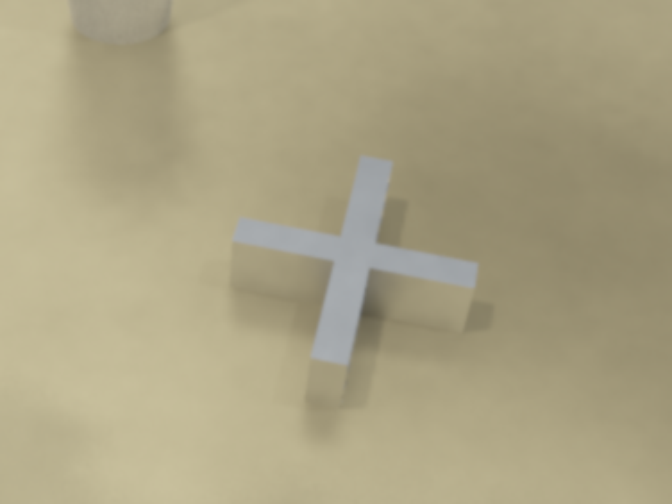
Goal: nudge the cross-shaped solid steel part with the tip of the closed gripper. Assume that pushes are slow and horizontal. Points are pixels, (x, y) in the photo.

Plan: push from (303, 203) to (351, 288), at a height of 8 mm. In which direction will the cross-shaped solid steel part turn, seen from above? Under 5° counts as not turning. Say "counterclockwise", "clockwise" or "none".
none

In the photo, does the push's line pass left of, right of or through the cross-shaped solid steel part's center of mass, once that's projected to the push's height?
Through it

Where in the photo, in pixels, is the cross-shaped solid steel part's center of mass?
(351, 275)

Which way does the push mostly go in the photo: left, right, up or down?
down
